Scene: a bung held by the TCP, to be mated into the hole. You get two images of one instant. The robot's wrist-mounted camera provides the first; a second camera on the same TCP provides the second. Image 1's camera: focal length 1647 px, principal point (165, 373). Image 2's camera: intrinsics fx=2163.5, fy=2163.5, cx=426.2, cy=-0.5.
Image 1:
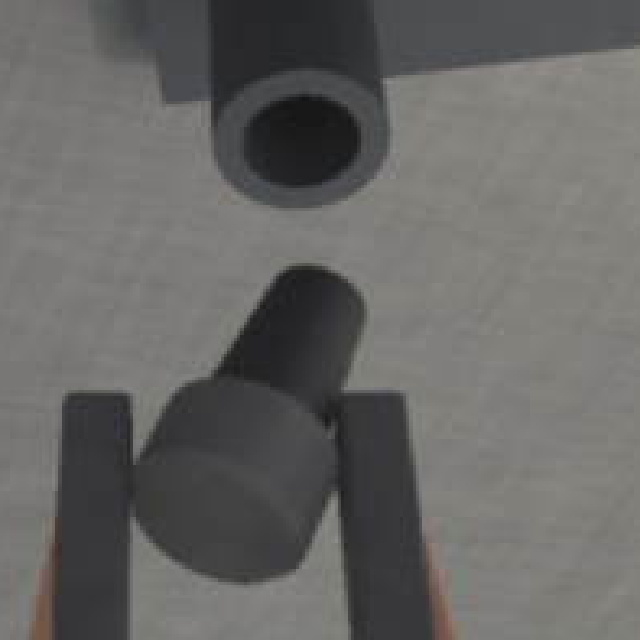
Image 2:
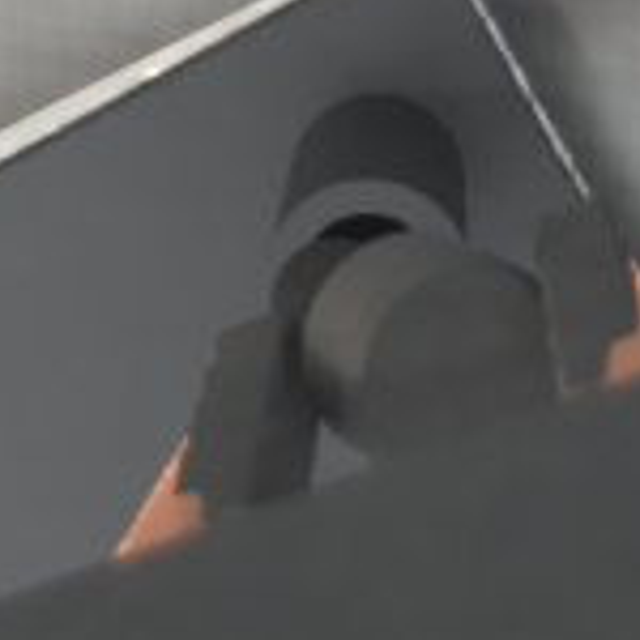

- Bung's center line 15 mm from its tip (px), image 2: (395, 336)
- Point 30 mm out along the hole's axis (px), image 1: (320, 363)
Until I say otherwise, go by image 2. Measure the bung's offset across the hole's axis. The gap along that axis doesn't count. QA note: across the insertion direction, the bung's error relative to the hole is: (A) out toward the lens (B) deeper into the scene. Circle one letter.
A
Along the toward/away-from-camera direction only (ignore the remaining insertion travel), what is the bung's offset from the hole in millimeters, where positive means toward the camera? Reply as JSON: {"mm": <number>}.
{"mm": 3.8}
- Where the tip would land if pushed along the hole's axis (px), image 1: (306, 179)
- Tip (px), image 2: (330, 299)
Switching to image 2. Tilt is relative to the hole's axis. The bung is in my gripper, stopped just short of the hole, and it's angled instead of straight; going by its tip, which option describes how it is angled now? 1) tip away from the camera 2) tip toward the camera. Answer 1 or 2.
1
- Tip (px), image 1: (318, 304)
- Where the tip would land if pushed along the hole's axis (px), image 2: (339, 233)
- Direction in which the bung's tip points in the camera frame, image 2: [-0.35, -0.05, 0.94]
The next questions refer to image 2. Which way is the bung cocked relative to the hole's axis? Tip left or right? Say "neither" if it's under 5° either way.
Left
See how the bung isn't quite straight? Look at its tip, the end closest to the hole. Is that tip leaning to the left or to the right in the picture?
Left
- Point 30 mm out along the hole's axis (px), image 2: (357, 405)
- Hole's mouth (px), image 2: (368, 279)
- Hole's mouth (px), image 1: (301, 142)
